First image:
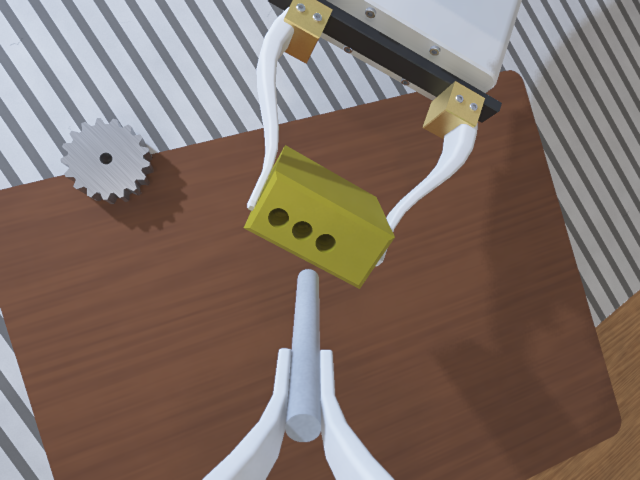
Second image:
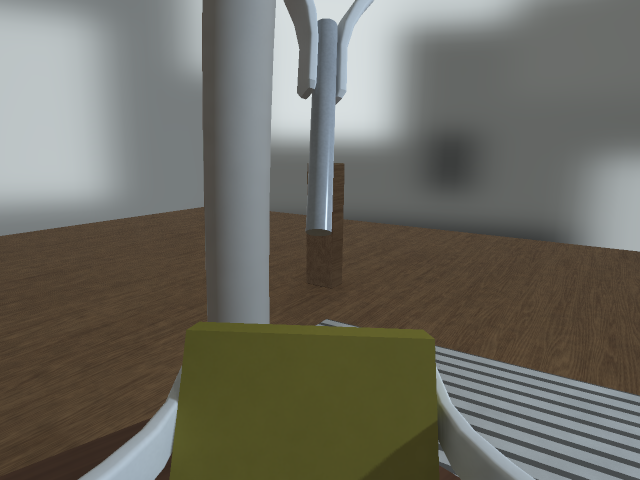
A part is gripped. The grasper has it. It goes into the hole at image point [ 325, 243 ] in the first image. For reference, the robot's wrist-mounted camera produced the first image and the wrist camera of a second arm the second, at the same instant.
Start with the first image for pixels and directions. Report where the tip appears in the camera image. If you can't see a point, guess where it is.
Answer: (308, 278)

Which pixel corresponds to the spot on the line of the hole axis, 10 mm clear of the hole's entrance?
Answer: (326, 253)

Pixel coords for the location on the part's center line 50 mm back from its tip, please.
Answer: (305, 370)

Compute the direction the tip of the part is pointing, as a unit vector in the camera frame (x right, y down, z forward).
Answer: [0.00, -0.35, 0.94]

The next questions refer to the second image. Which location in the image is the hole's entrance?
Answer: (296, 329)

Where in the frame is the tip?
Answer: (318, 232)

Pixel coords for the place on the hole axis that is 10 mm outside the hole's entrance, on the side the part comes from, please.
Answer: (298, 289)

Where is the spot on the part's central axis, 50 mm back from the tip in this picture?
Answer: (324, 77)

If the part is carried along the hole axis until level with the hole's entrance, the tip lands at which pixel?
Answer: (314, 331)

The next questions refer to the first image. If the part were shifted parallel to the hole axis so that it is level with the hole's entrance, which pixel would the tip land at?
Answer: (309, 249)

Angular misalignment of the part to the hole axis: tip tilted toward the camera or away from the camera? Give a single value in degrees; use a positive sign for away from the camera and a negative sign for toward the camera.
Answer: 0

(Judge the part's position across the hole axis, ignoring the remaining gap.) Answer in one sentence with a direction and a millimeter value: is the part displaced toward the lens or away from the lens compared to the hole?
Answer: It is displaced 2.4 mm away from the lens.

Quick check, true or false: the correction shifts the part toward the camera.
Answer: True

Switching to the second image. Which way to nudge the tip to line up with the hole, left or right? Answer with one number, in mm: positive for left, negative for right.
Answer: 4.7

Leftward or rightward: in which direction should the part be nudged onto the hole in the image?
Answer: Leftward
